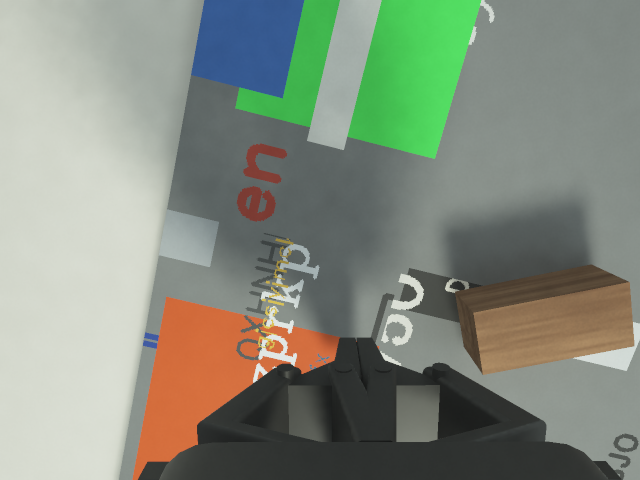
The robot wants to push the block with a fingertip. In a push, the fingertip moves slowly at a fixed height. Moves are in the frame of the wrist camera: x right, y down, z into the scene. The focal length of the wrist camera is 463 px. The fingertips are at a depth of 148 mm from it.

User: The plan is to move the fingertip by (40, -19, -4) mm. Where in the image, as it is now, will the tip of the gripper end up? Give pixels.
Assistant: (486, 314)

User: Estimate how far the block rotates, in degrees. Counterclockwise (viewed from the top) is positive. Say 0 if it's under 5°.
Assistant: -12

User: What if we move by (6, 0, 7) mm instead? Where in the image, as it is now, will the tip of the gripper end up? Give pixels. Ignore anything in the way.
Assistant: (372, 364)

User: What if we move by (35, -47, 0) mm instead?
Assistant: (464, 223)

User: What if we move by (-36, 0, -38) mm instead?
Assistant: (215, 414)
